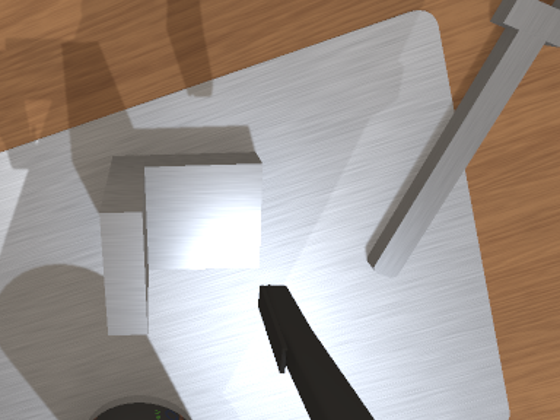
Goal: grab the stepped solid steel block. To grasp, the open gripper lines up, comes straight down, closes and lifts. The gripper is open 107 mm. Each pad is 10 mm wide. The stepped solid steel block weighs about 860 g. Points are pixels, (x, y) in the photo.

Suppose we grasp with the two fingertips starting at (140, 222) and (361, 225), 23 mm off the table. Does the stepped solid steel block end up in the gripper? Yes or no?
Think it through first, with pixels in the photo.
Way in: a finger hits the stepped solid steel block at (137, 278).
Answer: No
